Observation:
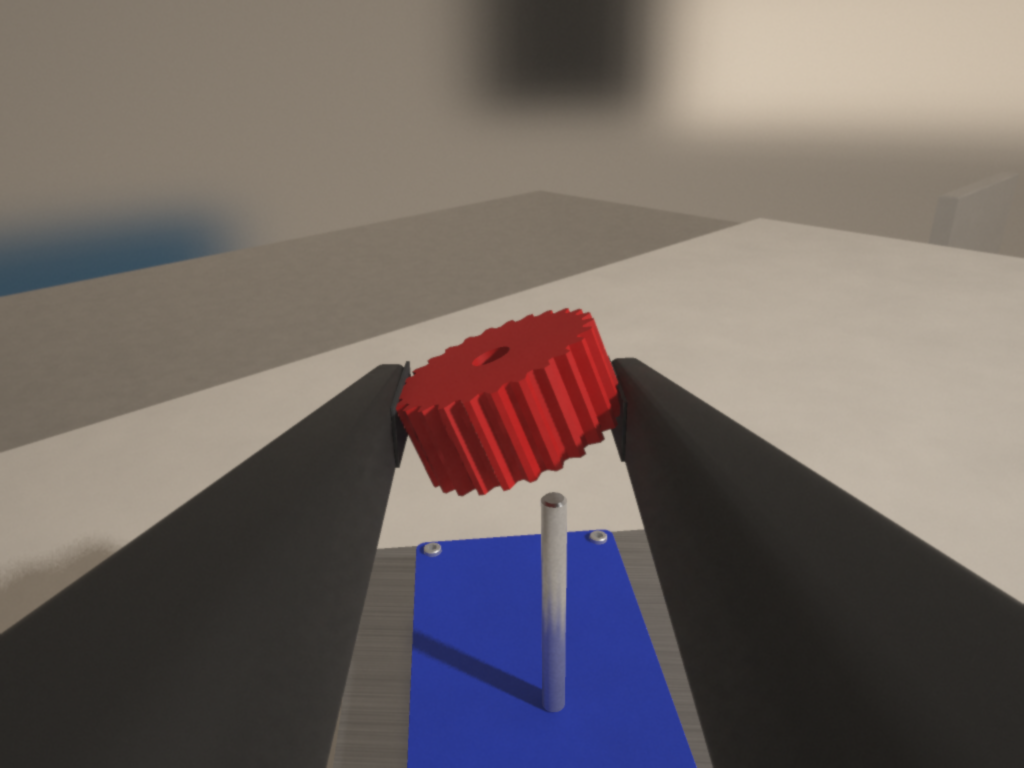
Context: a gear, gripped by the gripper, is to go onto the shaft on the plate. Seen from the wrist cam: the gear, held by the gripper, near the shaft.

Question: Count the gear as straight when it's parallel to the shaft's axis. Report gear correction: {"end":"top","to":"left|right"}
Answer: {"end":"top","to":"right"}
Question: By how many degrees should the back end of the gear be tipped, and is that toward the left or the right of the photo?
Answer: 21°, toward the right.
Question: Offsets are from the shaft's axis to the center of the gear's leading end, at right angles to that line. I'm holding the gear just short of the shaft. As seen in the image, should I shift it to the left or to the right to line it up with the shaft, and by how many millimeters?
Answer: To the right, 5.8 mm
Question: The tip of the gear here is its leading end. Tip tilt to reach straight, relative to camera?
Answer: 4° away from the camera.
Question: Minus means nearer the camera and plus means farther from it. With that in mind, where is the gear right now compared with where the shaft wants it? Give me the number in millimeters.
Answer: -6.9 mm
